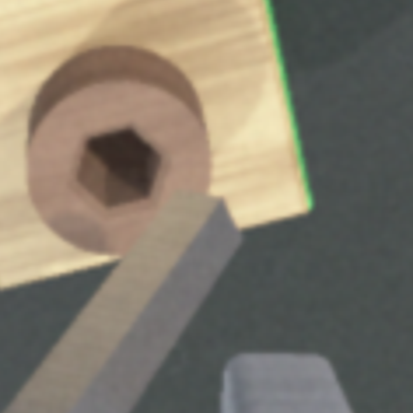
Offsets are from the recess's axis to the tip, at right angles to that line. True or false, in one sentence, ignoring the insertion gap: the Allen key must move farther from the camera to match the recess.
True, it must move farther from the camera.
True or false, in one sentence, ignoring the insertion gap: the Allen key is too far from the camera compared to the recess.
False, it is not too far from the camera.
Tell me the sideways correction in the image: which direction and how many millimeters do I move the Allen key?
Left, 8 mm
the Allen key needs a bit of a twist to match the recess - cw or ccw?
ccw
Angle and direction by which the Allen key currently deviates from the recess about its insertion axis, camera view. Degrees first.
16° clockwise
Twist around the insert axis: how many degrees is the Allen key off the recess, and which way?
16°, clockwise
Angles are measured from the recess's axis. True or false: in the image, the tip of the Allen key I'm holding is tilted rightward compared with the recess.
True
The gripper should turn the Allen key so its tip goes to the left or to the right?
So the tip goes to the left.
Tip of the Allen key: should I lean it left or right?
Left.
